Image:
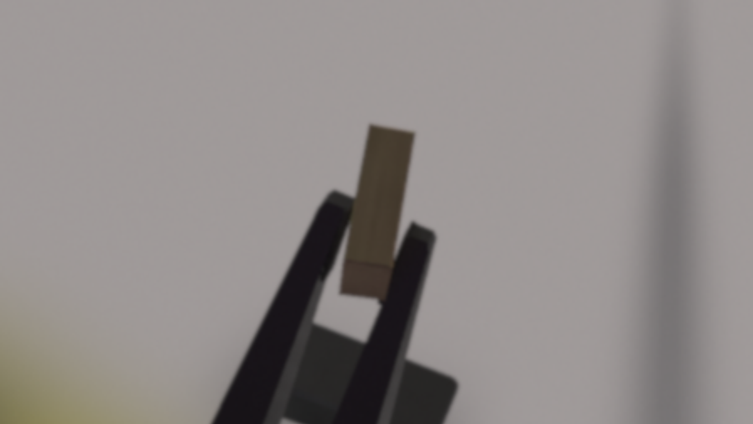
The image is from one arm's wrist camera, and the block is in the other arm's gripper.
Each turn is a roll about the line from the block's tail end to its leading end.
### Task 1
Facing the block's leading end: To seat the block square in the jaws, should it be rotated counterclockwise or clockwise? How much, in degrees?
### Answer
clockwise, 15.1 deg

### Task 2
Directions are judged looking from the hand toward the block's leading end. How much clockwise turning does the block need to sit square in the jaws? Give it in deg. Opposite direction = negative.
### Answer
-15.1

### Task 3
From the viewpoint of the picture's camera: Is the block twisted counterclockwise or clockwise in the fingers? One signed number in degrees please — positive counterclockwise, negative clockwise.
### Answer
15.1
